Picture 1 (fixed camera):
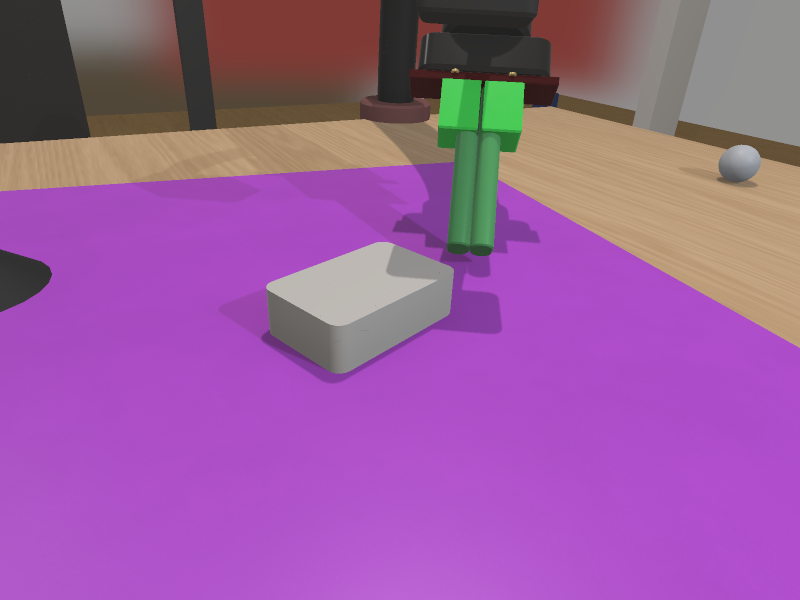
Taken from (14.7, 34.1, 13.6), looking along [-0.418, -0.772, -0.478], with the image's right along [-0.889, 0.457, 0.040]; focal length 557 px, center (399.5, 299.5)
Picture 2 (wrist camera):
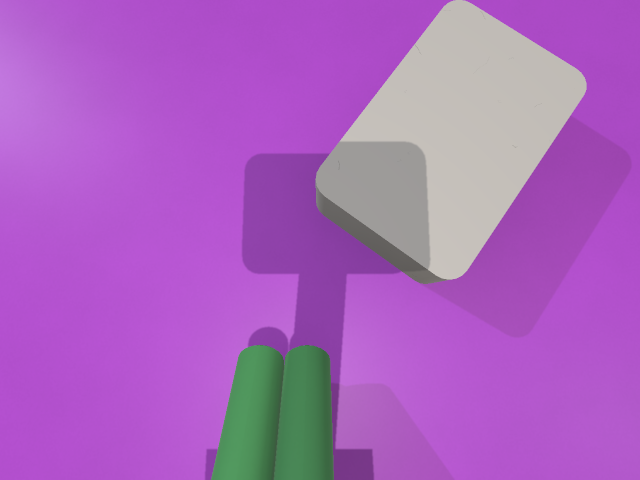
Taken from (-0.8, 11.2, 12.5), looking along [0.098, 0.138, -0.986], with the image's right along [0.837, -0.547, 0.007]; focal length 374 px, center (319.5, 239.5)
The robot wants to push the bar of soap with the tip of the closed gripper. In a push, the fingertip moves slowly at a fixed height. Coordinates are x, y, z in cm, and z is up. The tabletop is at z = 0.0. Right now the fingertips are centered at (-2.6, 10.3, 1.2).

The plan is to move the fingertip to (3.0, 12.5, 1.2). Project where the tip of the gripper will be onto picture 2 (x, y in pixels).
(397, 201)

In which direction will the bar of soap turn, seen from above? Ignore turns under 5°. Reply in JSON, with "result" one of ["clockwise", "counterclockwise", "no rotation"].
{"result": "no rotation"}

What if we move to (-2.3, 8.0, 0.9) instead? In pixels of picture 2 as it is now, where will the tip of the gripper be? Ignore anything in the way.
(334, 428)

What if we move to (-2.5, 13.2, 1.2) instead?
(236, 279)
